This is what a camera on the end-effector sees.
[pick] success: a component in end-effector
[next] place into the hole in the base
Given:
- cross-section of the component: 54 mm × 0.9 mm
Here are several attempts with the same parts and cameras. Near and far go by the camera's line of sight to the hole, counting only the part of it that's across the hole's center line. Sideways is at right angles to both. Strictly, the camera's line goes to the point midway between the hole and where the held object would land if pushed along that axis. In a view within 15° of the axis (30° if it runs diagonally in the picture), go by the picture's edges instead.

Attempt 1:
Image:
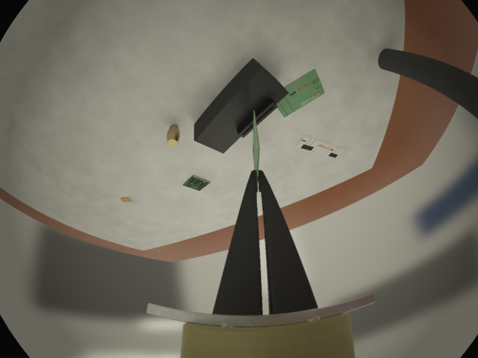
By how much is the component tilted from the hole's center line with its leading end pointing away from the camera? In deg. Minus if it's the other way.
18

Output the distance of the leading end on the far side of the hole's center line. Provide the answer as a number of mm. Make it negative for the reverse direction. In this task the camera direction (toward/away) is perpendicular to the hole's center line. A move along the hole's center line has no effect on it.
0.4

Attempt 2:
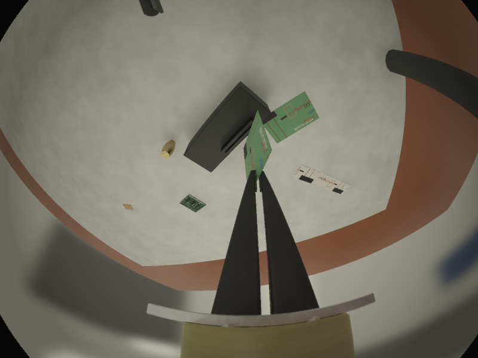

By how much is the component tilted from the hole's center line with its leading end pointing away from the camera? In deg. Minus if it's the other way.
0

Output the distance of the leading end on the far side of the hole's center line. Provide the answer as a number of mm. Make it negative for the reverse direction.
-17.4

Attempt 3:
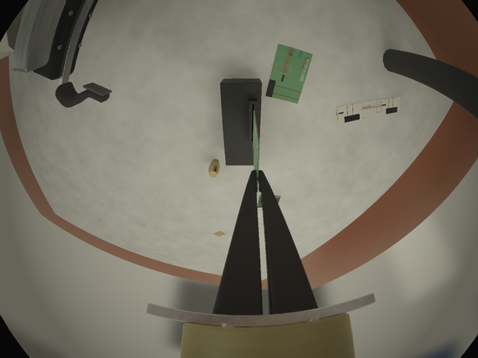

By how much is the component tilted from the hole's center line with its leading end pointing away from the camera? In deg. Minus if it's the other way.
0

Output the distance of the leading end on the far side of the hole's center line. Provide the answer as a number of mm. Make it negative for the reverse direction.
0.0

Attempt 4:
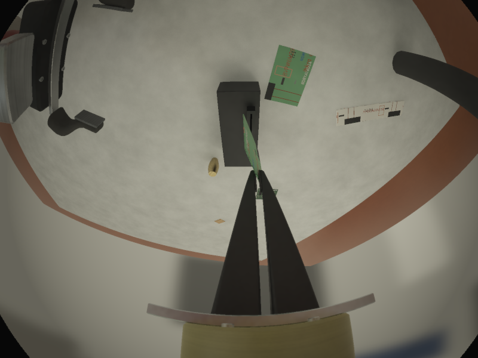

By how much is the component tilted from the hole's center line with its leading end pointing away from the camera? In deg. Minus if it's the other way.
11

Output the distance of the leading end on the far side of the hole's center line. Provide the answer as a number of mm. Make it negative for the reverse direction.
-8.4

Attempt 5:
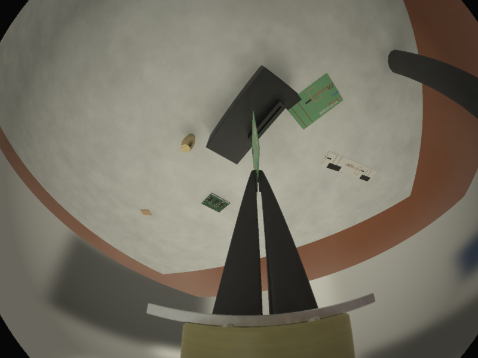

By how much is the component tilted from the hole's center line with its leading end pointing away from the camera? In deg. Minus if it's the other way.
0

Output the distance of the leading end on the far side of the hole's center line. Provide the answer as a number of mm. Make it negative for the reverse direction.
6.0

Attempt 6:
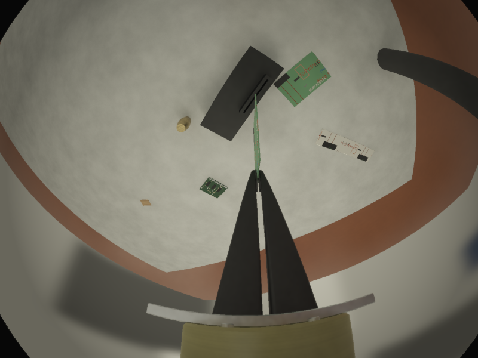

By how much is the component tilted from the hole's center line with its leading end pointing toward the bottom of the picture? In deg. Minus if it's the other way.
-20

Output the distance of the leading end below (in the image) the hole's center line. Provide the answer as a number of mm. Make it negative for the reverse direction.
13.2

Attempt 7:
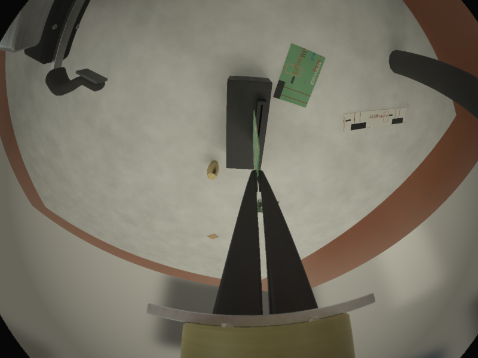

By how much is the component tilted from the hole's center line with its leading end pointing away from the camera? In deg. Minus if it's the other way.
0

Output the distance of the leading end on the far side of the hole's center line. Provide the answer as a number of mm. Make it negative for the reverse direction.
3.1

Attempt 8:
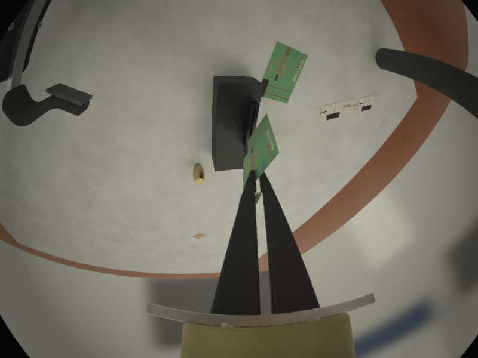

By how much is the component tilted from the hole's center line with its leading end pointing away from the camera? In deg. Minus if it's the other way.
13

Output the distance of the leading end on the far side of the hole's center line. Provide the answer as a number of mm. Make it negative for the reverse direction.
2.3
